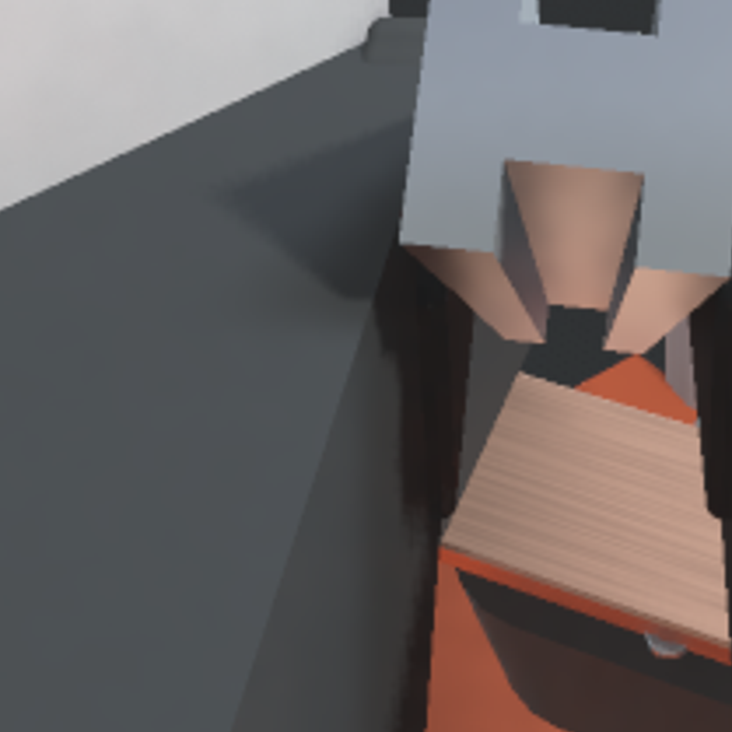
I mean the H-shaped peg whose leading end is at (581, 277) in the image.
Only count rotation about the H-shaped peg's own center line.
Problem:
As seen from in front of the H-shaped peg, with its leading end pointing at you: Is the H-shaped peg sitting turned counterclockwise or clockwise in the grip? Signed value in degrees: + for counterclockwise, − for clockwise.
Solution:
6
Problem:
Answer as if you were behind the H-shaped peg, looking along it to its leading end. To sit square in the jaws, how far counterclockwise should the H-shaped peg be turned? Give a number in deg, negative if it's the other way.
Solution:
6
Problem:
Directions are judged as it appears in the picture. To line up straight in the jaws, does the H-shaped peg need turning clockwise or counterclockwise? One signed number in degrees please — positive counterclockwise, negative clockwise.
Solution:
6
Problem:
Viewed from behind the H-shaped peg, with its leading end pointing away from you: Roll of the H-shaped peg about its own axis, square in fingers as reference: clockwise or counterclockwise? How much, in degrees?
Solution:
6 degrees clockwise
